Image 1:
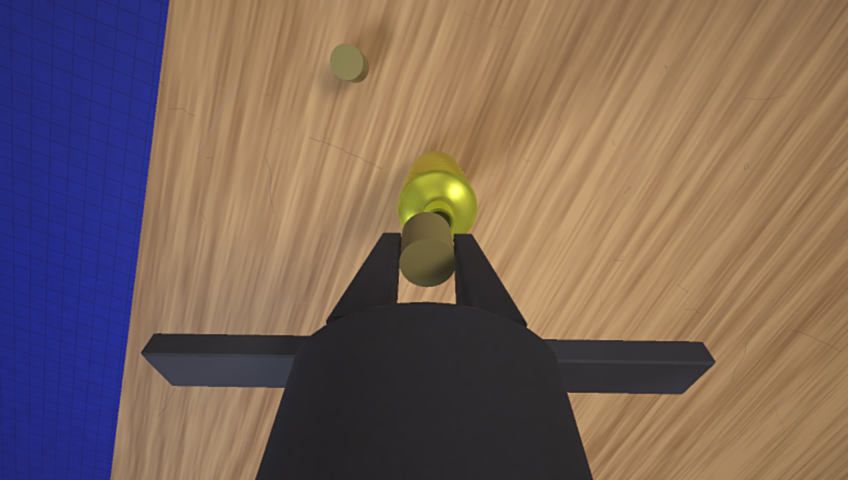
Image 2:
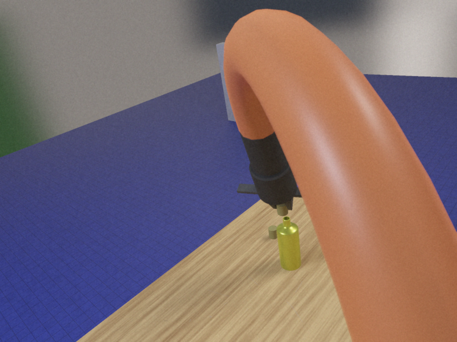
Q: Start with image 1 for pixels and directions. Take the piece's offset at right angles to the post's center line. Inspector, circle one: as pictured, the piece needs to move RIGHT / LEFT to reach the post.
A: Right
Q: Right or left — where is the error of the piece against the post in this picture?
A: Left
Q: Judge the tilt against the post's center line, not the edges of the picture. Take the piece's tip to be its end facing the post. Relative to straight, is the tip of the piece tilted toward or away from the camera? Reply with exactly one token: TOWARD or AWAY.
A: TOWARD
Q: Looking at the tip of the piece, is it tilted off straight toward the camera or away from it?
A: Toward
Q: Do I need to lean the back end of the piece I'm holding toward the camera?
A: Yes.
